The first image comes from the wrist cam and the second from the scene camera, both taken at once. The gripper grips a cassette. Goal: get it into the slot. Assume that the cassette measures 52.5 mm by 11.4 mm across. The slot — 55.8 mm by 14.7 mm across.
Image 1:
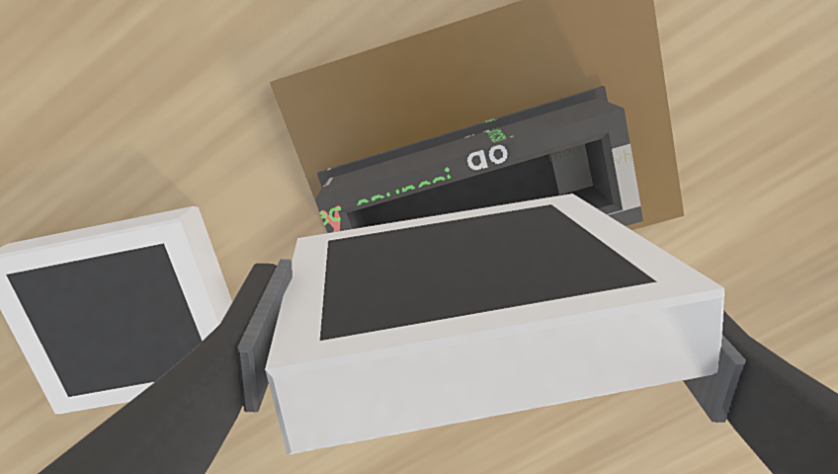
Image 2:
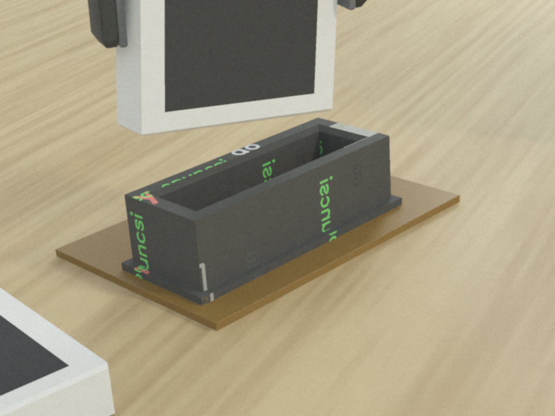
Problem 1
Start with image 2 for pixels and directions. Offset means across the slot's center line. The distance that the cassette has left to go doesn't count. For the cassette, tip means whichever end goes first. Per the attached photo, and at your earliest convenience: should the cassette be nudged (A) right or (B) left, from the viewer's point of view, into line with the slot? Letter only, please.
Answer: A
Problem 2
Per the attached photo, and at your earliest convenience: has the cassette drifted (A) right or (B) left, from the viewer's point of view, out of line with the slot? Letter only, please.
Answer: B
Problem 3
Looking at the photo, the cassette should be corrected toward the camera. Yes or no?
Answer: No
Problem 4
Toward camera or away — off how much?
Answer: 5.6 mm toward the camera.
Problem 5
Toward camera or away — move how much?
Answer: 5.6 mm away from the camera.
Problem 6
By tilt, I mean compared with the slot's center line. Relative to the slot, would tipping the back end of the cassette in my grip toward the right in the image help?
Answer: No
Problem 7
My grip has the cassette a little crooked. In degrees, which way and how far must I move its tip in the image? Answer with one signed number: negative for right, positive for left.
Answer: -6°
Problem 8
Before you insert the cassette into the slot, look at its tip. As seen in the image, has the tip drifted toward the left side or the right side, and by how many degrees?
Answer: The left side, 6 degrees
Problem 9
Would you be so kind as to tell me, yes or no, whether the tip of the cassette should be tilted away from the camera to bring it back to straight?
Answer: Yes
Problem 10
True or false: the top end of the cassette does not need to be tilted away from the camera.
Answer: True
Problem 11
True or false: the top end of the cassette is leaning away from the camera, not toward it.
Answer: True
